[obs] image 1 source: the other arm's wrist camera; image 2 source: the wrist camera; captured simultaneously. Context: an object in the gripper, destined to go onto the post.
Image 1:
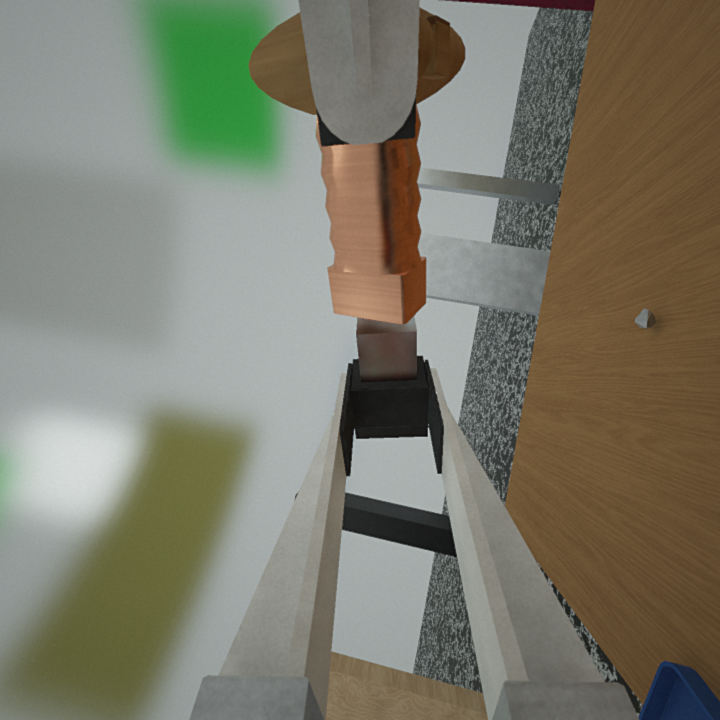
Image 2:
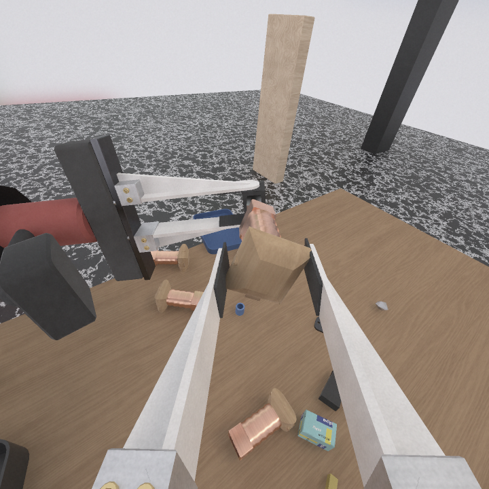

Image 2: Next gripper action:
Tilt the object's tail end 4° left, pivoting on its leading end. Turn it 28° counterclockwise, as seen from its tail end. Move the object 0.0007 m left and 0.0018 m farther from the camera. Then slide it straight on.
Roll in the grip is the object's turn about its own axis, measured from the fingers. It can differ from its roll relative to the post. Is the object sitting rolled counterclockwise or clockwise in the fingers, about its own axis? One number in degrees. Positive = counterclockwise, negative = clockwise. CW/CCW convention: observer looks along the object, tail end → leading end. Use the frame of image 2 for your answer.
-28
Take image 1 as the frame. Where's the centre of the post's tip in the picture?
(385, 324)
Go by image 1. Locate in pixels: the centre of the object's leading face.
(379, 308)
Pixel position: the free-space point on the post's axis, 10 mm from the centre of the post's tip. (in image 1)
(384, 297)
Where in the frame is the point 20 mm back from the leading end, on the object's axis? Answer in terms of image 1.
(375, 248)
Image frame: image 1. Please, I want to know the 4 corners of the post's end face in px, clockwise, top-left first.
(357, 317), (414, 314), (417, 331), (355, 334)
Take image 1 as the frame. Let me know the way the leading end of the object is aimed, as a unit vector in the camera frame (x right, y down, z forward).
[0.09, 0.85, 0.52]
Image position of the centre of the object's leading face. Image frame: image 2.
(255, 218)
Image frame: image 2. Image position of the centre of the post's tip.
(254, 216)
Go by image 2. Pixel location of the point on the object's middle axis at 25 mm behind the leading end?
(258, 233)
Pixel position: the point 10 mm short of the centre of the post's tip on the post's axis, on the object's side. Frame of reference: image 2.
(255, 222)
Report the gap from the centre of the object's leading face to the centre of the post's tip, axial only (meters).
0.0058
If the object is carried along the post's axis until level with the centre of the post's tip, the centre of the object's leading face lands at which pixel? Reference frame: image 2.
(255, 214)
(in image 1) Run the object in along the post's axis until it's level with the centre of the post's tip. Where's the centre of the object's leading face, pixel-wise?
(380, 323)
